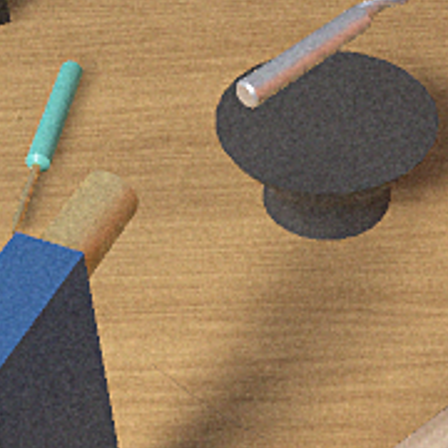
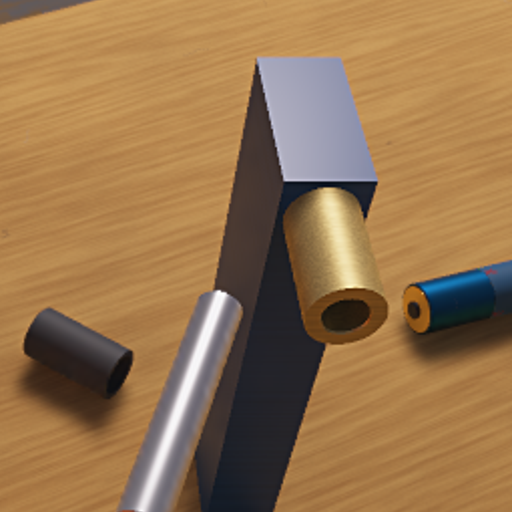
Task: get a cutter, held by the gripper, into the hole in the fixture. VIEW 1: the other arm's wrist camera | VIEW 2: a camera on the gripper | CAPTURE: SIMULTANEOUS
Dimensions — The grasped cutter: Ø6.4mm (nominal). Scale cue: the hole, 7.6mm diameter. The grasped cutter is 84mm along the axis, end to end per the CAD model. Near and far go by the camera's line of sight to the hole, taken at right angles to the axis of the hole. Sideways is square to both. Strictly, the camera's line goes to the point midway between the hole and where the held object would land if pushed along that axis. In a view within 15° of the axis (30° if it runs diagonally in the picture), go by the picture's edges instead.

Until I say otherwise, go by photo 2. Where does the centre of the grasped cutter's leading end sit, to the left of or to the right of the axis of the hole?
left
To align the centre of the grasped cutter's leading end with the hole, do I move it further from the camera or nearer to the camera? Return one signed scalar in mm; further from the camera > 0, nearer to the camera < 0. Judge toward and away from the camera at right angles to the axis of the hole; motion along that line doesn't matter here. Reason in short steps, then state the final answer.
Photo 2: leading end at [220, 305], hole at [346, 316]
Photo 1: leading end at [244, 95], hole at [111, 194]
Let g be the gap along the axis, d the offset away from photo 2's camera, and s the offset to the right in photo 2
s ≈ -17.1 mm
In photo 2 it looks -5.5 mm out along the axis: 0.76 g + 0.65 d + 0.04 s = -5.5
In photo 1 it looks 32.6 mm out along the axis: 0.8 g - 0.58 d - 0.14 s = 32.6
Solving: g = 17.5 mm, d = -27.9 mm
So: 27.9
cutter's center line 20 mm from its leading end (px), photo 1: [309, 52]
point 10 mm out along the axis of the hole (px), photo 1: [133, 165]
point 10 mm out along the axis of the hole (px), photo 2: [357, 364]
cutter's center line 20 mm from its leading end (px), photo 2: [179, 416]
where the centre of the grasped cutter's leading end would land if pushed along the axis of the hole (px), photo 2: [206, 216]
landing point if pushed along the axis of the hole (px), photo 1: [209, 147]
